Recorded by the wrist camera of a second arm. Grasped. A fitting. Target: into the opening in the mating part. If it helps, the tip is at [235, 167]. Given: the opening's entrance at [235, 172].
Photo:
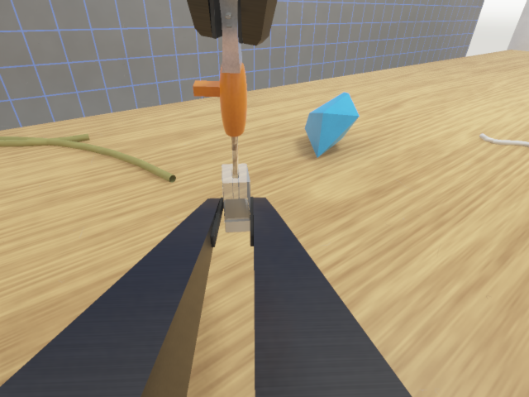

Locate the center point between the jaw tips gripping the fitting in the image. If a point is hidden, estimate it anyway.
[231, 39]
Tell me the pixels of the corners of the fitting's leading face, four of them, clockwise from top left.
[234, 161], [238, 161], [237, 174], [233, 174]
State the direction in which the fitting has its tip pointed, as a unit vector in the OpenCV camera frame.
[-0.04, 0.74, 0.67]
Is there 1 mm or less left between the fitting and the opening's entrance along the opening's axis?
no
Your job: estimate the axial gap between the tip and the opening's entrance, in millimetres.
7 mm
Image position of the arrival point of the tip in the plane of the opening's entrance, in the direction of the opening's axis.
[236, 184]
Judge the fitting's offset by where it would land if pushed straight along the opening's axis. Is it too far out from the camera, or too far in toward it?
Too far in toward the camera, 10 mm.
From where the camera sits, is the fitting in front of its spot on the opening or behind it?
in front
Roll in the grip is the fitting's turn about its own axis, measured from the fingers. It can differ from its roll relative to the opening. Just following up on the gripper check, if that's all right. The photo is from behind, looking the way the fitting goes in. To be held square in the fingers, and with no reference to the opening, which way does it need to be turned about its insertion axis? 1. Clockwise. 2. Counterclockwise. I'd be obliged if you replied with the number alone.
1
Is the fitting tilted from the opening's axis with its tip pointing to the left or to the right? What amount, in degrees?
0°
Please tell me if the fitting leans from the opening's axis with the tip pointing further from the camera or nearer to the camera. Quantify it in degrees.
further, 12°
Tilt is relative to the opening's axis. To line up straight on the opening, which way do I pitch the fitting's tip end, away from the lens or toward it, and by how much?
Toward the lens, 12°
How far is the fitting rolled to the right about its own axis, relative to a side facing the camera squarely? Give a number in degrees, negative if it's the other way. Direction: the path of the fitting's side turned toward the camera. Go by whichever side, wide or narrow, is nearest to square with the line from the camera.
-5
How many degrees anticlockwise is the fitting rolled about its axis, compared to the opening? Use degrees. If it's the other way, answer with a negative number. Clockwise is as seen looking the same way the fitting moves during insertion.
-7
